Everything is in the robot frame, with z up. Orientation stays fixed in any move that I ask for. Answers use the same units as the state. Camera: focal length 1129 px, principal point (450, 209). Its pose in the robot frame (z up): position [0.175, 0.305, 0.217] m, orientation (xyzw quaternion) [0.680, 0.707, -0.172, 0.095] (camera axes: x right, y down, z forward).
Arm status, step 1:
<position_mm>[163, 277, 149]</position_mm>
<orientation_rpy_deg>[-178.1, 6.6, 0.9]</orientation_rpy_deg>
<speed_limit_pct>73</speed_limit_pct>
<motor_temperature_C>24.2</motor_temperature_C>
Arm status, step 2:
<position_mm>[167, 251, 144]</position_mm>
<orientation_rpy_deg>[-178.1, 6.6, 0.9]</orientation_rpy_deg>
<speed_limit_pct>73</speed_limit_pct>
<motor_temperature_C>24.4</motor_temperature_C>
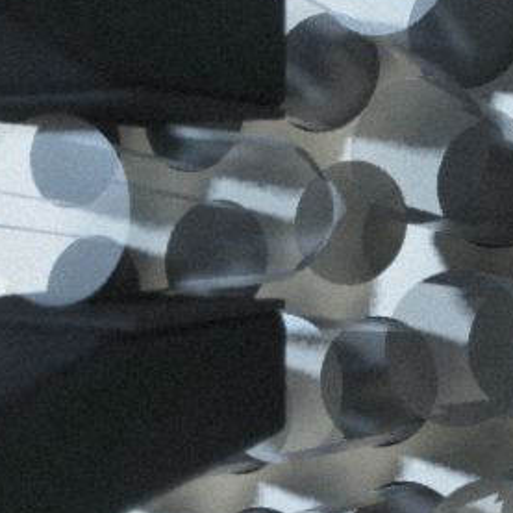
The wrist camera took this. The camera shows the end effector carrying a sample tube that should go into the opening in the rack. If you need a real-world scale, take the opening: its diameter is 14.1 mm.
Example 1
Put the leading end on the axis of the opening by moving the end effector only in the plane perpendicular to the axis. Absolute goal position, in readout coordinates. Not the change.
[167, 247, 144]
